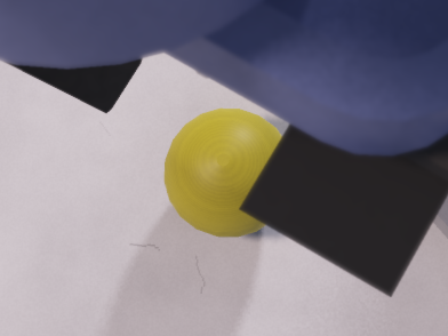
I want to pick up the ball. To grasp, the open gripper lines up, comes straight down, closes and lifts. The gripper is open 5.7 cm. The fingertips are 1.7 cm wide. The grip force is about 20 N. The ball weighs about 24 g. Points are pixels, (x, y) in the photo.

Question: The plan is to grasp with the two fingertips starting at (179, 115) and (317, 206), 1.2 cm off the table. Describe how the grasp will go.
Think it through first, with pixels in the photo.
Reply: Way in: clear.
The fingers overlap it by 3.1 cm from their tips.
Width at the pads: 4.2 cm
Once gripped, the pads press on it head-on.
Weight: about 24 g
Center of mass: (228, 172), 0.8 cm horizontally from the middle of where it's gripped
The pads can hold that.
Answer: It's held firmly, and lifts cleanly.
